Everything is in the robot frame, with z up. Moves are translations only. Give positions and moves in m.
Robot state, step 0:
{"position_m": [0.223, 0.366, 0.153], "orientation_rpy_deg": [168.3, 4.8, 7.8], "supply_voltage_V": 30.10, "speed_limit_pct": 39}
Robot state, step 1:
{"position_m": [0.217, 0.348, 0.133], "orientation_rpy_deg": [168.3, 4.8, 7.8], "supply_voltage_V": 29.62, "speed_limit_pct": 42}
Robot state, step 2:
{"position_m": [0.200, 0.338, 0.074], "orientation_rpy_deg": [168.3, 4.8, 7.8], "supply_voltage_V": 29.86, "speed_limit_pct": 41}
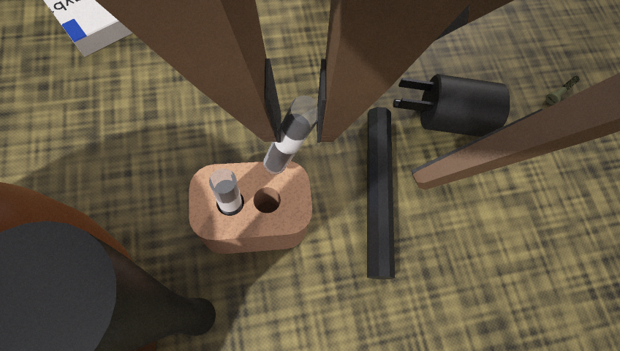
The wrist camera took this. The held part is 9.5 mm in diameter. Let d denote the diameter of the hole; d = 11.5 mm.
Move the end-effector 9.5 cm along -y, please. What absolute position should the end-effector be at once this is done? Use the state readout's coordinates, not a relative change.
[0.200, 0.243, 0.074]

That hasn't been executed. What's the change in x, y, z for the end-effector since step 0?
[-0.023, -0.028, -0.079]

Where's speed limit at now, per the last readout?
41%
